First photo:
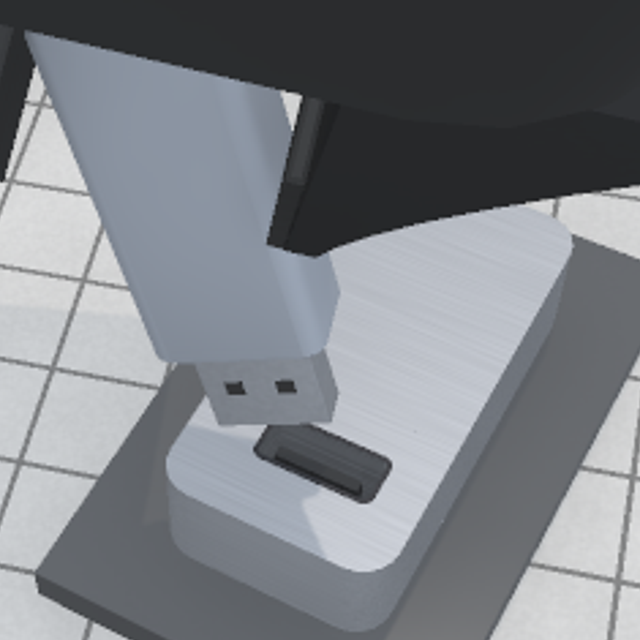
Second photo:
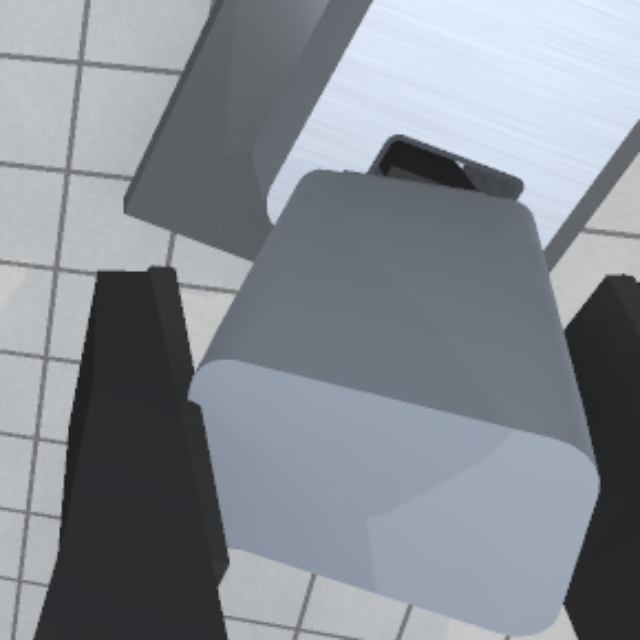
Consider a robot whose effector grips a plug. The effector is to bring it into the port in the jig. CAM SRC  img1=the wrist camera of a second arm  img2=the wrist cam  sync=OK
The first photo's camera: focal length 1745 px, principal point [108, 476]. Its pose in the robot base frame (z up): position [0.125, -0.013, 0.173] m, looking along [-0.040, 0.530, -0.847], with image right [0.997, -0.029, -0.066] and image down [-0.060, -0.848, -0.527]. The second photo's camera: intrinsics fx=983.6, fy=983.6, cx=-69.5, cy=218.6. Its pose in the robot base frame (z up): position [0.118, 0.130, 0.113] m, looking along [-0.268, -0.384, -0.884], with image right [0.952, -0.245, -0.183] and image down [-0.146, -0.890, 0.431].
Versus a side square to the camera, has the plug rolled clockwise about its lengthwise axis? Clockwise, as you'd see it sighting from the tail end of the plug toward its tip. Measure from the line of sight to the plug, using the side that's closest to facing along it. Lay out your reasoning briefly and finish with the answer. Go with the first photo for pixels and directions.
Across its tip, its midline runs from [222, 411] to [335, 408]
Square to the camera, that would run from [222, 429] to [334, 389]
So it's rolled about 25° clockwise
Answer: yes

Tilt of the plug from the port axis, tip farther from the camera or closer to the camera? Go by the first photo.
closer

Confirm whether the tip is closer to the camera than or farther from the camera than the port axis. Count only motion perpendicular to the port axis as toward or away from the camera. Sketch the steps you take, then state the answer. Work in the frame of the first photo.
The first photo: tip at [278, 409], port at [322, 457]
The second photo: tip at [407, 203], port at [442, 184]
Let g be the gap along the axis, d the offset away from the first photo's camera, and s the offset to the right in the first photo
s ≈ -4.7 mm
In the first photo it looks 4.5 mm out along the axis: 0.54 g + 0.84 d + 0.02 s = 4.5
In the second photo it looks 0.0 mm out along the axis: 0.47 g - 0.74 d + 0.48 s = 0.0
Solving: g = 6.7 mm, d = 1.2 mm
Answer: farther

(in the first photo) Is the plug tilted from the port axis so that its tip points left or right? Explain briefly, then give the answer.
Tip at [278, 409]
30 mm back along its center line: [197, 183]
If it were straight, that would be at [284, 216]
The difference has a component of 89.8 px left
At about 11.35 px/mm, that's 89.8 / 11.35 = 7.9 mm
Its tail end leans asin(7.9 / 30) = 15° that way, so its tip points right
Answer: right

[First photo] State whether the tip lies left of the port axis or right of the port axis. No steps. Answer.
left

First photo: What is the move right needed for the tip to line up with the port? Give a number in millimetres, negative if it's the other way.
4.7

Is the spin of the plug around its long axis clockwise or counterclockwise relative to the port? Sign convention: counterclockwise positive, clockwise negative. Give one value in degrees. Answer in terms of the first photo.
17
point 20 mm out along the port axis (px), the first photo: [330, 344]
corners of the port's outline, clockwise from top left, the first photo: [279, 415], [388, 463], [366, 501], [256, 451]
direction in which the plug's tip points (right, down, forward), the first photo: [0.31, 0.65, 0.69]
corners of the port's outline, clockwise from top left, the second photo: [394, 138], [520, 184], [489, 229], [366, 184]
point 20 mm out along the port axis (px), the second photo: [512, 285]
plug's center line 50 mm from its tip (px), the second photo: [367, 475]
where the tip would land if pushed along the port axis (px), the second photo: [390, 175]
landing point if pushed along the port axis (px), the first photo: [277, 445]
